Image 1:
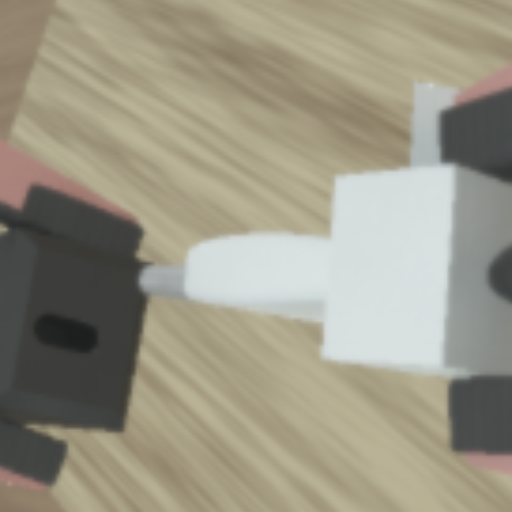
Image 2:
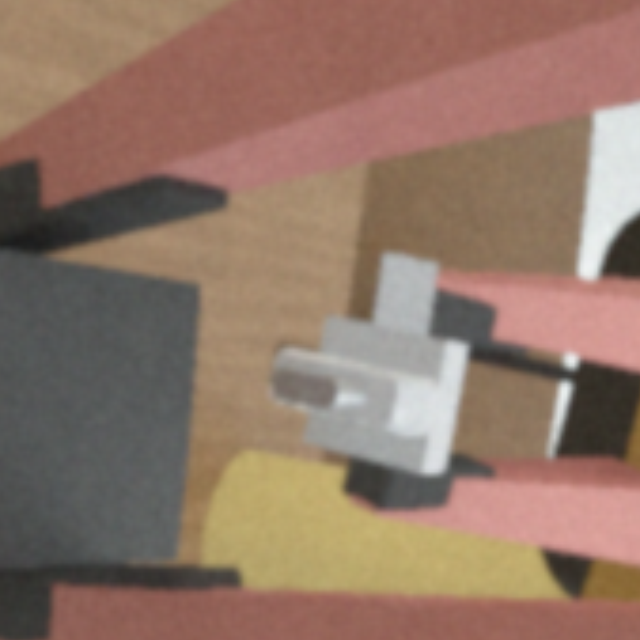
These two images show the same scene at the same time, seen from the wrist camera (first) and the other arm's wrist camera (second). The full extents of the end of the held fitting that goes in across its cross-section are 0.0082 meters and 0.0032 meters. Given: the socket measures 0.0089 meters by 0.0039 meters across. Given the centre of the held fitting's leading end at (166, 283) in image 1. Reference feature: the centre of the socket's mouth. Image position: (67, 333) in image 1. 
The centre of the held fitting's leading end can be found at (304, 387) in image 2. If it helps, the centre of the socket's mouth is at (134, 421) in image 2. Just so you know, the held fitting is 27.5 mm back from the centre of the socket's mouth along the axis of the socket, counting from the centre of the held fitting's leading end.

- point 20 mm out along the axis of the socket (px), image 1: (131, 327)
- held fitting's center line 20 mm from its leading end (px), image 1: (301, 281)
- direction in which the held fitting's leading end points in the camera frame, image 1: [-0.60, -0.07, 0.80]
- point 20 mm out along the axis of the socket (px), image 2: (260, 430)
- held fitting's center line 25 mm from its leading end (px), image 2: (363, 392)
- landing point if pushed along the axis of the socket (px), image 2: (138, 369)
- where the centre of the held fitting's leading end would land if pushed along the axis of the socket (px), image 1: (74, 298)

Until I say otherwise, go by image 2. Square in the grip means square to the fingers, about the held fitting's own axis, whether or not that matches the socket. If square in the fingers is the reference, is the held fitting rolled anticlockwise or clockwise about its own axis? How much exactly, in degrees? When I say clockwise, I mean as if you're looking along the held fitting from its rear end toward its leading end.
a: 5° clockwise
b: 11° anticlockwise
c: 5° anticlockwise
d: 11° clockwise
a

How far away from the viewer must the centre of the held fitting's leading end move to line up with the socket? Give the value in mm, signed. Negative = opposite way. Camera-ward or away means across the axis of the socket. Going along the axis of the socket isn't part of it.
0.1

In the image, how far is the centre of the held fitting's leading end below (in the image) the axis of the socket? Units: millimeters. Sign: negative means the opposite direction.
-4.6

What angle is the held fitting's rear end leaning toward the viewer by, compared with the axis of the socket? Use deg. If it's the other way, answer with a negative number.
-16

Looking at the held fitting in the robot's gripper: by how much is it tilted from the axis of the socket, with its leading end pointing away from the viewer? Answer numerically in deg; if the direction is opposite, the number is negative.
-16

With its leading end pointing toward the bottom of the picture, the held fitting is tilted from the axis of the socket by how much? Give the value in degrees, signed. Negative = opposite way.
1

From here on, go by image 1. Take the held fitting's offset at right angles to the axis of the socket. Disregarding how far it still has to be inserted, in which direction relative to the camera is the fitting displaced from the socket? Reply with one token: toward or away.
away

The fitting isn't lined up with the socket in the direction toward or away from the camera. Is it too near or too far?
Too far
